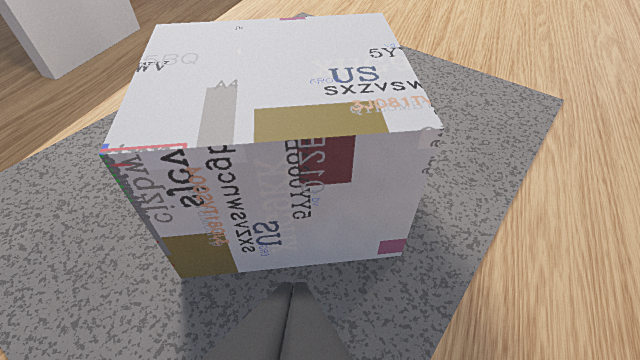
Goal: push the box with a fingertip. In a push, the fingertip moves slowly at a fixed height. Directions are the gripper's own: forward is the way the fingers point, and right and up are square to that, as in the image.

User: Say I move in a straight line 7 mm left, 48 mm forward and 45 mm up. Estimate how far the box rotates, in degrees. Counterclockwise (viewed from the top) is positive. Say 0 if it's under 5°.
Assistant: 0

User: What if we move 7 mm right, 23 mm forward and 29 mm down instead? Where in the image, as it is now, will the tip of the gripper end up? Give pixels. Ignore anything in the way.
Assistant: [315, 339]

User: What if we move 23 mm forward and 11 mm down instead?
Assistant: [298, 301]

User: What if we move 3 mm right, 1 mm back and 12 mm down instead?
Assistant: [303, 332]

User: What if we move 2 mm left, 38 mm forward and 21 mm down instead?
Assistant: [296, 307]

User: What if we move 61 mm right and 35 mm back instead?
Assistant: [508, 354]

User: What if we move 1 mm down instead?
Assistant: [293, 302]
